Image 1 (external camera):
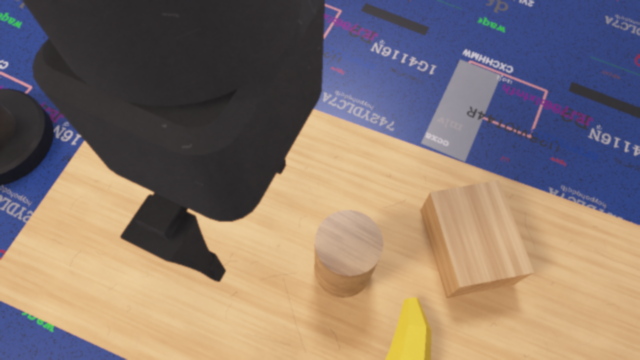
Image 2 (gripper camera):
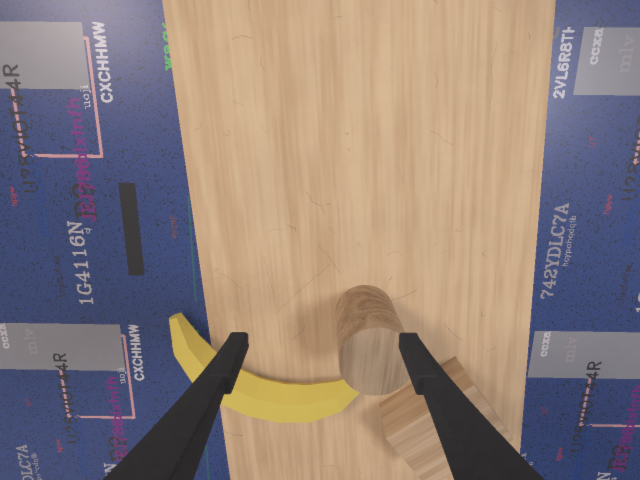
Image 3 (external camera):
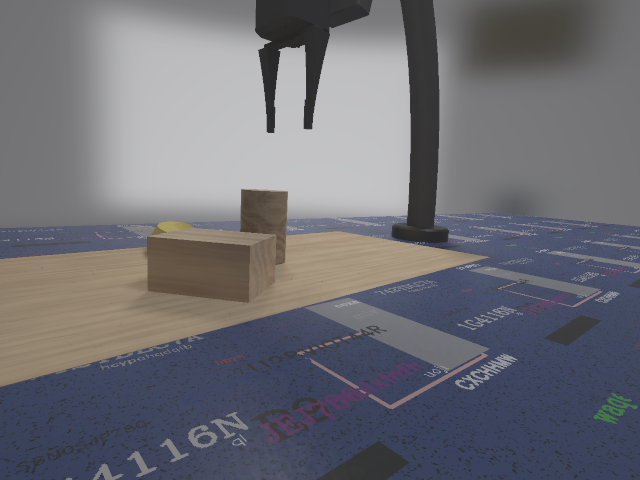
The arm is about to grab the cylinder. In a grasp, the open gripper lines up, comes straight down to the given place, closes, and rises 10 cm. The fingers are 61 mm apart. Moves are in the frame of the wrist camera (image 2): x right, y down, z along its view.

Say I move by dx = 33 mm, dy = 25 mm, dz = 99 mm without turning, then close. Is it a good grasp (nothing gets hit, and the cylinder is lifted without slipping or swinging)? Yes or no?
Yes

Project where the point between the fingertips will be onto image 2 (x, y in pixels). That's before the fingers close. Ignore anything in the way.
(371, 338)

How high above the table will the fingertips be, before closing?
47 mm
